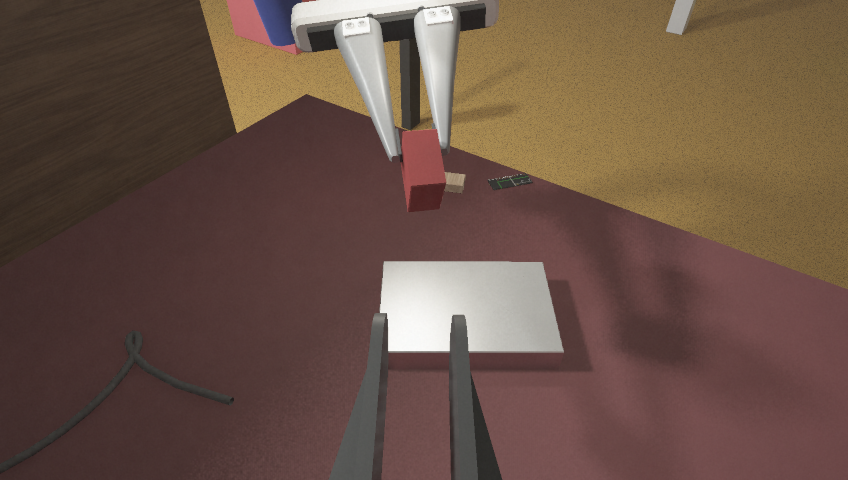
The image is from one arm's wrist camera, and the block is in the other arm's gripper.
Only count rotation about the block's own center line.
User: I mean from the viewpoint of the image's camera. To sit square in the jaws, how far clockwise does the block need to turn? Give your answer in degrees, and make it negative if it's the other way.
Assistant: -7

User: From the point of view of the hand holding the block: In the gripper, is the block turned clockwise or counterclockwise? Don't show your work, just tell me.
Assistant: counterclockwise

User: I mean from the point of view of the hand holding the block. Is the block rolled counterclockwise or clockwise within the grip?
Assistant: counterclockwise

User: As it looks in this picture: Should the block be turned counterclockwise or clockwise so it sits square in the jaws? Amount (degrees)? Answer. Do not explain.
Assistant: 7 deg counterclockwise
